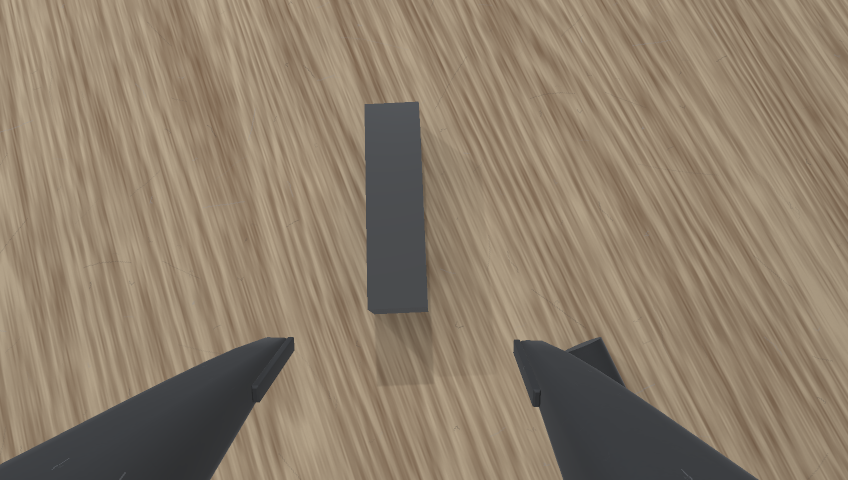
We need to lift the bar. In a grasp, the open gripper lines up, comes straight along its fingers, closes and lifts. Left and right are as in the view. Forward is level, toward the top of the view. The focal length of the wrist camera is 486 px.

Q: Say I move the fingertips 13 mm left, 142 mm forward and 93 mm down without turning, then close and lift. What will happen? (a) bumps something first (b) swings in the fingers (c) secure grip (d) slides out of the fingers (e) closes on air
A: e

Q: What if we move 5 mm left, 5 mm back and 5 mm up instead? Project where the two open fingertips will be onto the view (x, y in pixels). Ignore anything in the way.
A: (272, 359) and (498, 362)
